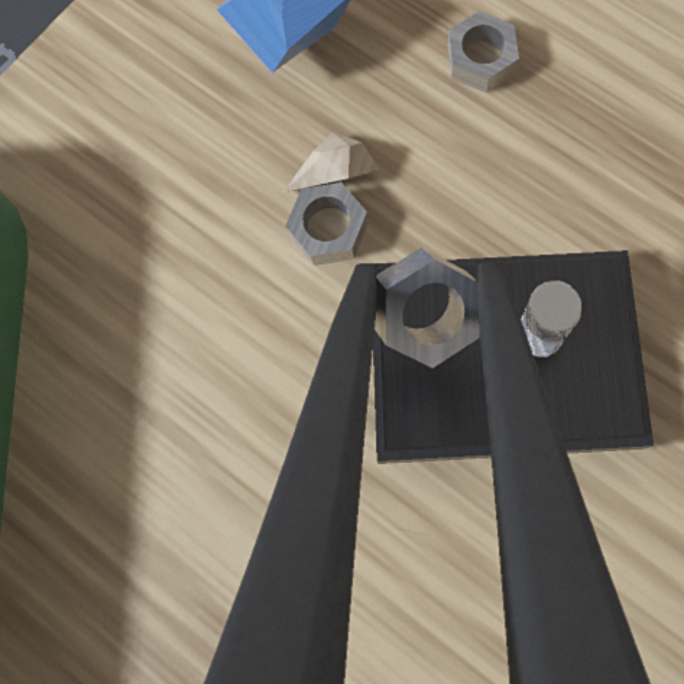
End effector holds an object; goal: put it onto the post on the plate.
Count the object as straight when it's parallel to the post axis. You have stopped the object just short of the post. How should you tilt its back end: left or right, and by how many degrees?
Left, 16°
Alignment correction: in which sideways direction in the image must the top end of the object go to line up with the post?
Left
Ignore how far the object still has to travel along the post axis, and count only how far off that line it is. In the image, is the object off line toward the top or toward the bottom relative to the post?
Toward the bottom
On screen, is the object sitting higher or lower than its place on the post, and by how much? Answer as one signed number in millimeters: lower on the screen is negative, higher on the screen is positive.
-2 mm
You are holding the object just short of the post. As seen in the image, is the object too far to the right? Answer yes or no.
No
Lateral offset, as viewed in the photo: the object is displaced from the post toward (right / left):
Left
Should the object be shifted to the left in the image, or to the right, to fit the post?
It should be shifted to the right.
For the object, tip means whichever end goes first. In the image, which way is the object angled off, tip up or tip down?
Tip up
